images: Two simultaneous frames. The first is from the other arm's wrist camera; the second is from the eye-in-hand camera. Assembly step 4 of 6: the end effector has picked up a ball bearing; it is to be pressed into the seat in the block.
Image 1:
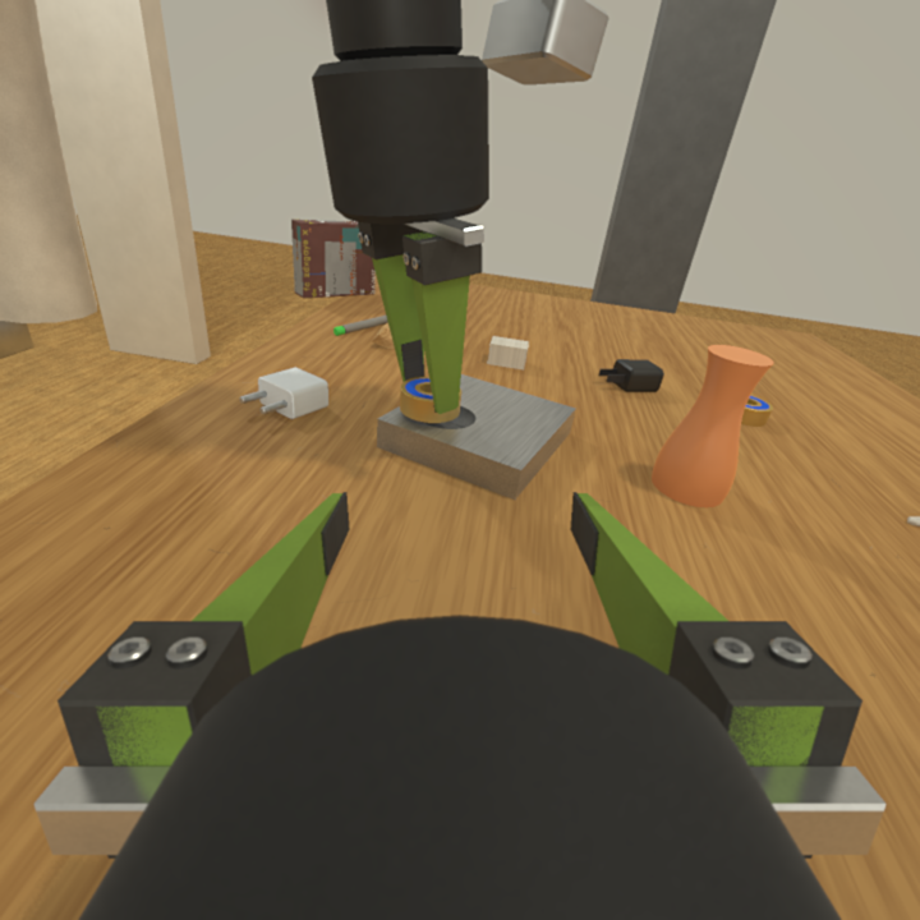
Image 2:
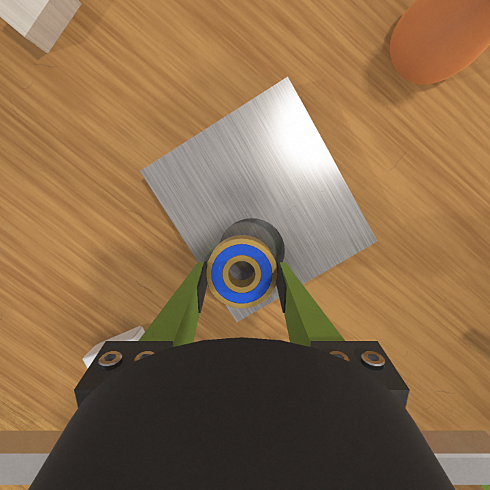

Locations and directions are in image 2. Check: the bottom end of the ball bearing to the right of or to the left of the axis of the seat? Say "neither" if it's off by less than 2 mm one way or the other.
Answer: Left
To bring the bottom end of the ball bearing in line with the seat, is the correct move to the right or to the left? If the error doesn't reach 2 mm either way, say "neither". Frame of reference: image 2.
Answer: Right
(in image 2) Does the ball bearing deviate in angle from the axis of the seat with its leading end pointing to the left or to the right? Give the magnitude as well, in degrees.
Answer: 0.0°
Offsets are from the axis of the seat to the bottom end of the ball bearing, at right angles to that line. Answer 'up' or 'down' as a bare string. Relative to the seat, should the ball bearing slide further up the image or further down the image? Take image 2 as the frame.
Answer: up
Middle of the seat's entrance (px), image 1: [446, 415]
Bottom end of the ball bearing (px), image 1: [429, 409]
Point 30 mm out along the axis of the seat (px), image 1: [451, 365]
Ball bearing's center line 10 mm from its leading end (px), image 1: [431, 392]
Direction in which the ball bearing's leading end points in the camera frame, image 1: [-0.10, 0.86, 0.51]
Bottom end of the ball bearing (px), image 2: [241, 267]
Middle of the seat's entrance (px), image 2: [251, 251]
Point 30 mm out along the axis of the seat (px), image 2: [253, 264]
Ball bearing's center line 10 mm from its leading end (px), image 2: [241, 272]
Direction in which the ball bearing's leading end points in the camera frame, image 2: [0.00, -0.16, 0.99]
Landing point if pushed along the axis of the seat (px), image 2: [241, 266]
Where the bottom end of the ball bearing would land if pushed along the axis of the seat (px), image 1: [429, 413]
